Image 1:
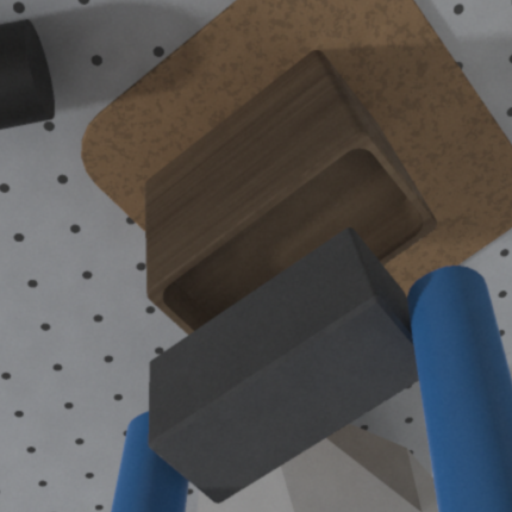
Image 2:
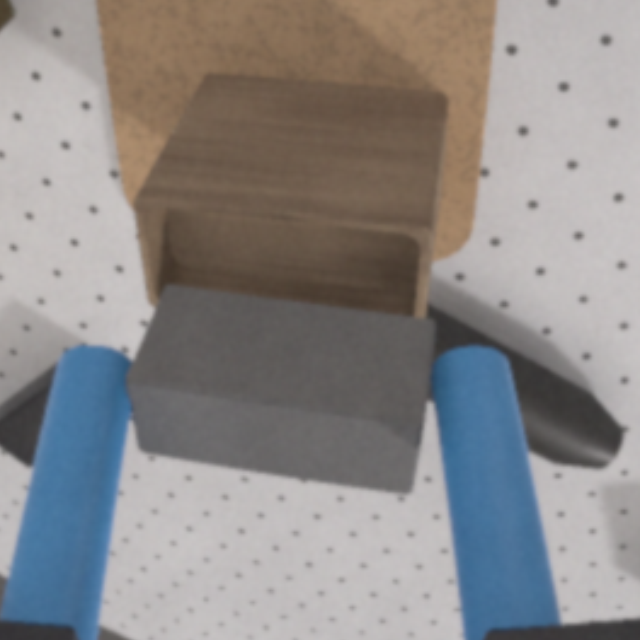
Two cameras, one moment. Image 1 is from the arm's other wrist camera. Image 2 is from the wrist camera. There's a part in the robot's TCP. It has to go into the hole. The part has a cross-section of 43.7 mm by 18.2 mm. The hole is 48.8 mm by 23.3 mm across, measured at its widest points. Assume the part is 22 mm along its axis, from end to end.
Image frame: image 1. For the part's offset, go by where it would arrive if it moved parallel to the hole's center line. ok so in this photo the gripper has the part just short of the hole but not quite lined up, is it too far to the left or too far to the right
too far to the left
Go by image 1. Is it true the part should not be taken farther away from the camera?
Yes
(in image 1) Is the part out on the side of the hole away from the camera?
Yes
